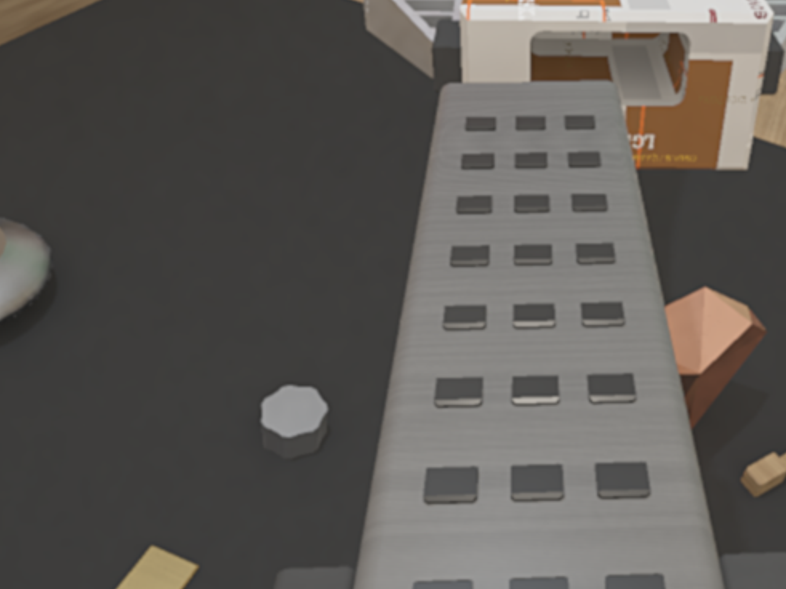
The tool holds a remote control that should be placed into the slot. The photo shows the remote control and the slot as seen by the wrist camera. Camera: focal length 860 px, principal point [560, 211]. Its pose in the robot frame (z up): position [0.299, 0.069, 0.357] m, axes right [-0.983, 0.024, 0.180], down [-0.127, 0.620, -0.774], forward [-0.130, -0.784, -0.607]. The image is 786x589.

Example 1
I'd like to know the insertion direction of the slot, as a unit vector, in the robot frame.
[0.00, -1.00, -0.08]
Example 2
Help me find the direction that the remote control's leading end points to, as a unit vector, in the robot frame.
[0.00, -1.00, -0.08]
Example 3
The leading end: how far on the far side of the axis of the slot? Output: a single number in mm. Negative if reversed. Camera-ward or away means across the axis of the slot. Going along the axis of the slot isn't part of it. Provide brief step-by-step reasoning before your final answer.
Leading end at [530, 119], slot at [609, 69]
Gap along the axis ≈ 22.7 mm
Pushed straight in, it lands at [529, 68]
Its miss has a component of 10.0 px to the near side
Scale that way ≈ 4.42 px/mm
Offset = 10.0 / 4.42 = 2.3 mm
Answer: -2.3
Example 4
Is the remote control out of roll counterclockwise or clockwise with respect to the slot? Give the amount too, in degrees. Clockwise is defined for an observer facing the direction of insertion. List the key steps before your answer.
Across its leading end, its midline runs from [446, 120] to [613, 118]
Matched to the slot, that would run from [446, 118] to [613, 120]
So it's rolled about 1° counterclockwise
Answer: 1° counterclockwise
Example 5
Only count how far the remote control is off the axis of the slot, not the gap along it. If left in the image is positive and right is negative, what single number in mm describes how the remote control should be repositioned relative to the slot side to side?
-16.4 mm
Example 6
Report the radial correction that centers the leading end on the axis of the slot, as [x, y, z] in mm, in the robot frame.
[-16.4, -0.2, 2.4]
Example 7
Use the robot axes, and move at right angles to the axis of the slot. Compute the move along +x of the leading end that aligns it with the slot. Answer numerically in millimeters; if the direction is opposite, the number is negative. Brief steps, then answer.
Move right ≈ 16.4 mm, along [-0.96, -0.02, 0.28]
Move to the far side ≈ 2.3 mm, along [-0.28, 0.07, -0.96]
x: 16.4 × -0.96 + 2.3 × -0.28 = -16.4 mm
Answer: -16.4
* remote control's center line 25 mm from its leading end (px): [531, 191]
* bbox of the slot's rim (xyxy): [529, 30, 692, 105]
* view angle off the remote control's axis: 28°
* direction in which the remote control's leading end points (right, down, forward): [-0.04, -0.56, 0.83]
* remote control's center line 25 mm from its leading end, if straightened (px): [531, 191]
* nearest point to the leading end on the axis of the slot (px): [619, 120]
